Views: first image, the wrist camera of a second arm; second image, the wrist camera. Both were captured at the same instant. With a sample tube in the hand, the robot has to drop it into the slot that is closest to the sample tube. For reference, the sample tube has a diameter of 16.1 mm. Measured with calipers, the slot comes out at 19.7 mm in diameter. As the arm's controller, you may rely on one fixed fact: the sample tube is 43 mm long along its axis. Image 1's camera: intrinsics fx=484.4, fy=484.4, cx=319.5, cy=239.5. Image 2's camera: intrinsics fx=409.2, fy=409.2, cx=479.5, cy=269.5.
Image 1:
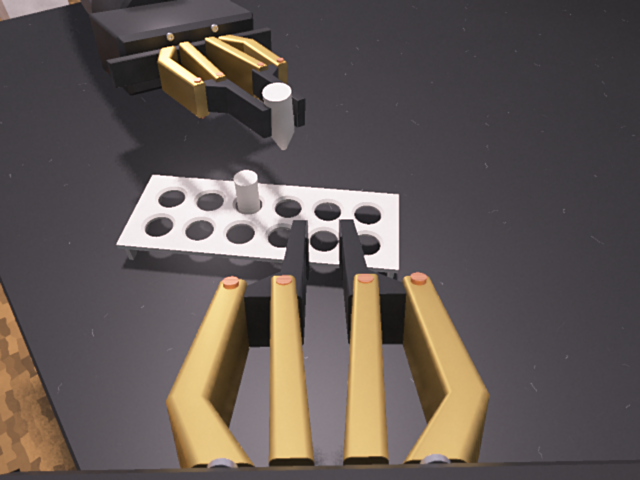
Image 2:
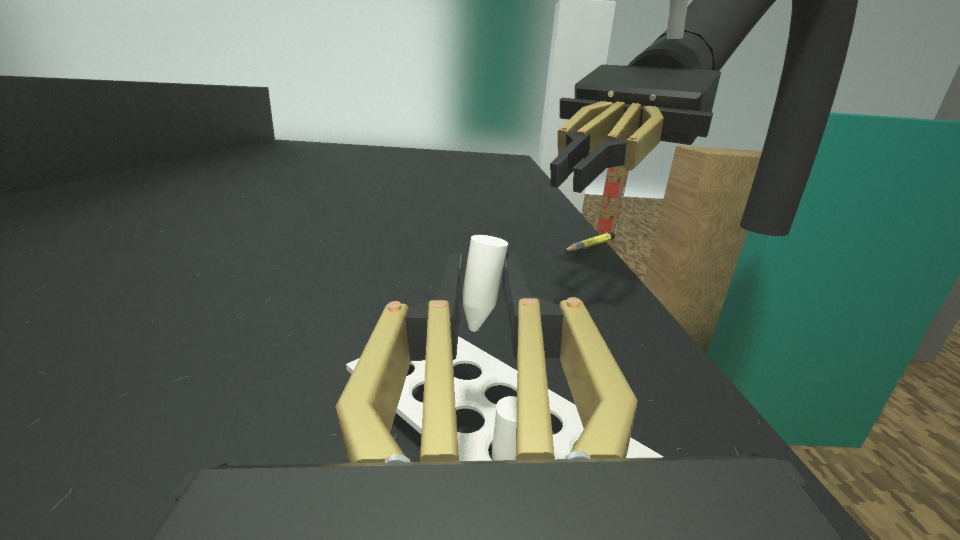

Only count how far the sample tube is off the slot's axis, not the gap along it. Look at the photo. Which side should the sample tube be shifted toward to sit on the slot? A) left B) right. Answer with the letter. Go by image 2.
A
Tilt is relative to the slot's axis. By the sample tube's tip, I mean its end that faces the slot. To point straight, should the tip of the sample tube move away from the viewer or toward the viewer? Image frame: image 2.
away
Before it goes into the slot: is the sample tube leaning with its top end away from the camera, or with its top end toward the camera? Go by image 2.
away
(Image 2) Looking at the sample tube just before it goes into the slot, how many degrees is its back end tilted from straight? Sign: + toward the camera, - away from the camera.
-4.2°
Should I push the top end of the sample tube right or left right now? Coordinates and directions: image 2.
Left
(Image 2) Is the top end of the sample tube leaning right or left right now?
Right
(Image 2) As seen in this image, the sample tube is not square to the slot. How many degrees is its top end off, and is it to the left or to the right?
5.9 degrees, to the right
